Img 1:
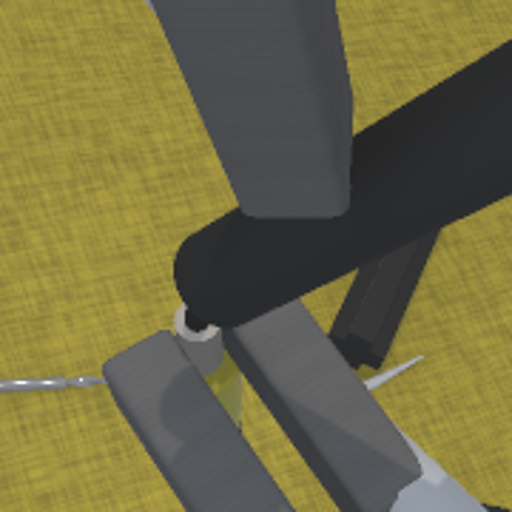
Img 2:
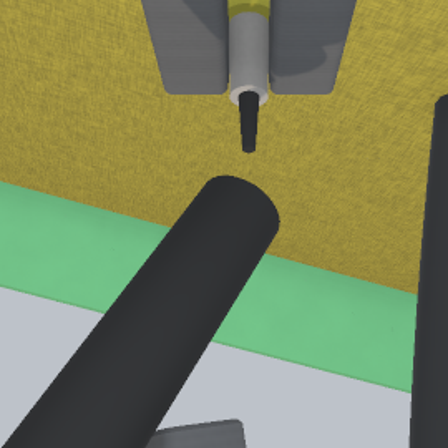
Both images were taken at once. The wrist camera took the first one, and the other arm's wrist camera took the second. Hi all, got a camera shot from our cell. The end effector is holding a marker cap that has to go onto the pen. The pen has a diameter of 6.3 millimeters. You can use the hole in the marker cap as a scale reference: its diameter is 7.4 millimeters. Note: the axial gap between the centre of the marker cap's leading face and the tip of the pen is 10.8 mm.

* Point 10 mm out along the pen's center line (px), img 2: (248, 214)
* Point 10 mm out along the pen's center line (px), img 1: (193, 261)
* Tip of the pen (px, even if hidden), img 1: (195, 294)
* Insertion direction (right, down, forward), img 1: [-0.20, 0.33, 0.92]
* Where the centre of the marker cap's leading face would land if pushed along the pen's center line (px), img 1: (218, 314)
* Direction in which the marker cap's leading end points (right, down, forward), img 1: [-0.68, 0.25, 0.68]
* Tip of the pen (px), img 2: (248, 149)
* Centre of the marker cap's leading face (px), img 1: (218, 279)
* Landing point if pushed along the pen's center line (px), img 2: (241, 136)
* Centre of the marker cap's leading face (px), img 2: (241, 208)
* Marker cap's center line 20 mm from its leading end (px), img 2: (160, 325)
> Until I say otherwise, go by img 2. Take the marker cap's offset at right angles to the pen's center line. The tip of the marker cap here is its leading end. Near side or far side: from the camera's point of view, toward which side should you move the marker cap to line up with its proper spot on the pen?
Far side
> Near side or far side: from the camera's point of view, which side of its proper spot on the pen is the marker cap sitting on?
Near side
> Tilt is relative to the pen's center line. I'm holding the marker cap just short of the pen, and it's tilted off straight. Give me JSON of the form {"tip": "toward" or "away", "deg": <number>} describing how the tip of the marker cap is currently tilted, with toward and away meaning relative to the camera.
{"tip": "away", "deg": 19.0}
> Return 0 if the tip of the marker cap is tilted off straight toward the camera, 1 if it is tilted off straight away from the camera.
1
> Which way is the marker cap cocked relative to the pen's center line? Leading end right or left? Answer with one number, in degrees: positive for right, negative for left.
25.9
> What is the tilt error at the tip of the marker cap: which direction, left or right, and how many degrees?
Right, 25.9°
